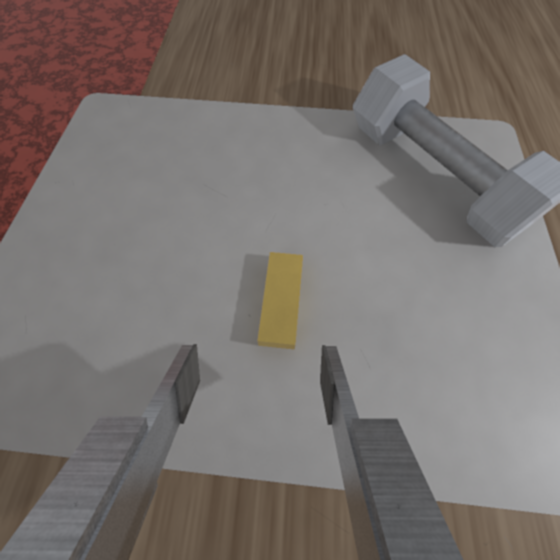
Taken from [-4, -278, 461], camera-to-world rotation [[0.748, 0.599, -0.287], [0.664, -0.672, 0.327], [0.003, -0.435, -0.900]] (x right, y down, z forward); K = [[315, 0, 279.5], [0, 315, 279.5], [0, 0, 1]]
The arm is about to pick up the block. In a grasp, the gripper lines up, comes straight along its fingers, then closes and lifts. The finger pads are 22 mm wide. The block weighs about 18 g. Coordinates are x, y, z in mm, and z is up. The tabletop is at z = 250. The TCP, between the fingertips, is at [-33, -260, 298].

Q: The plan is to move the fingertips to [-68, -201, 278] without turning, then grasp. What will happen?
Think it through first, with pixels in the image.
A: Open fingertips: [237, 264] and [331, 265]
Their height above the table: 28 mm
Way in: clear.
Between the pads: nothing. They close 10 mm to the side of it.
Answer: The fingers miss it, and close on air.

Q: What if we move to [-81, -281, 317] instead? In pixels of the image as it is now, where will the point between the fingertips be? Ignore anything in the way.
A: [154, 320]

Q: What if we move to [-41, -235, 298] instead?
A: [280, 317]

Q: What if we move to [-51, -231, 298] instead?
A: [271, 300]
